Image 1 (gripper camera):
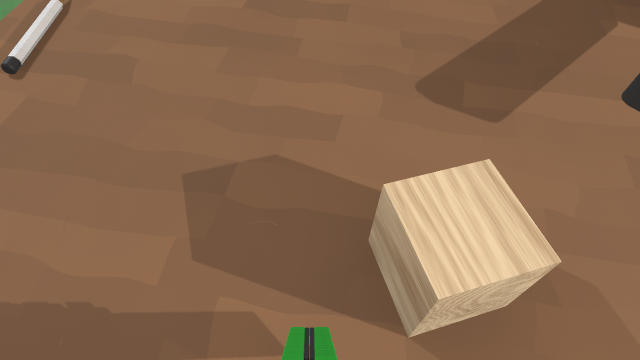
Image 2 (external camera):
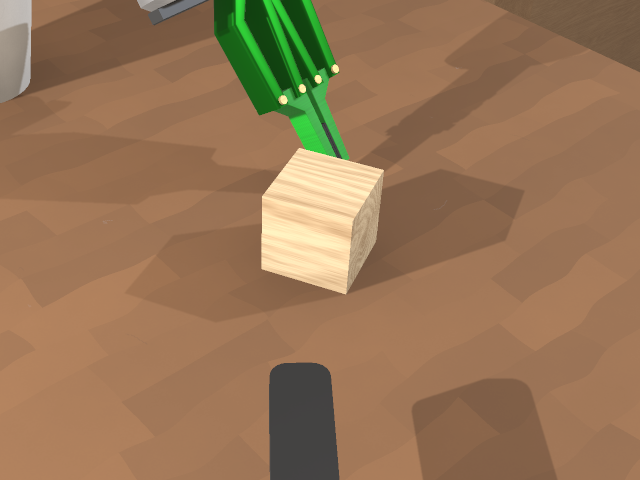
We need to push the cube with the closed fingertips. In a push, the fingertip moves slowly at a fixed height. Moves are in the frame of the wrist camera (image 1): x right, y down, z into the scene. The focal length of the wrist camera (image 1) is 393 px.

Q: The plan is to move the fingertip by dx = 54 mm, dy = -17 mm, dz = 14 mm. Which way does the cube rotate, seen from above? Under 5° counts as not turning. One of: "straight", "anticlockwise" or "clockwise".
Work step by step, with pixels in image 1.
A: The push goes from (309, 346) to (450, 287).
In image 1, it goes mostly right.
The center of mass is at (448, 249). Projected to the push's height, it's at (440, 261).
The push's line passes below the center of mass.
Pushing right, below the center of mass, turns it counterclockwise.
Answer: anticlockwise
